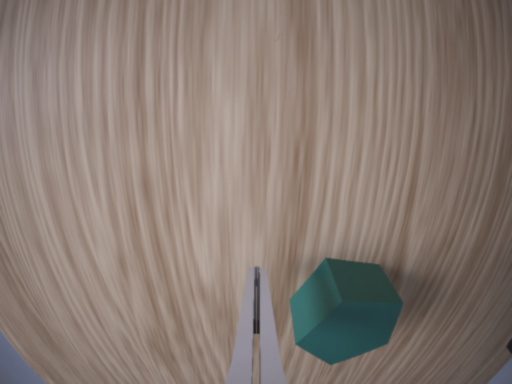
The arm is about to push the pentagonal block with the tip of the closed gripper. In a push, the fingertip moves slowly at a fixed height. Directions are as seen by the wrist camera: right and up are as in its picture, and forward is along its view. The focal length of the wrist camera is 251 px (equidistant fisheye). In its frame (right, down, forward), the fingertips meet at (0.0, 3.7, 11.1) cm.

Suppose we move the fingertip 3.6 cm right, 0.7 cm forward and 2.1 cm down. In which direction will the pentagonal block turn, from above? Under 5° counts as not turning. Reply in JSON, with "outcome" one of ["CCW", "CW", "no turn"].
{"outcome": "no turn"}
